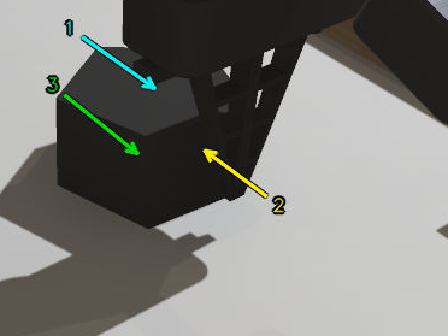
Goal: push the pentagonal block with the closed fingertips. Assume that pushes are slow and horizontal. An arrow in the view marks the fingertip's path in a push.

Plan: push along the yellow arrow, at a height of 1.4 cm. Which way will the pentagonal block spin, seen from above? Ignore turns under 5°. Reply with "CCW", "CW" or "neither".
CCW
